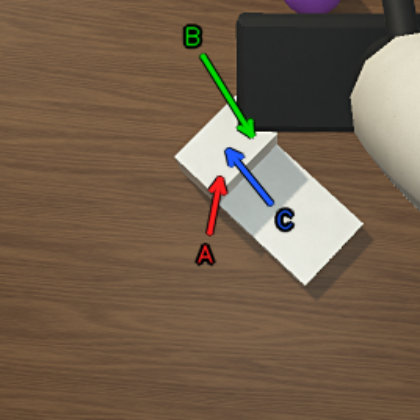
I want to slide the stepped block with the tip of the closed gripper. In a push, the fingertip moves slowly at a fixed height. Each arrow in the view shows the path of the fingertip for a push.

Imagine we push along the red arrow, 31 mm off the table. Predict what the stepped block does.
It slides, and turns clockwise by about 10° (seen from above).
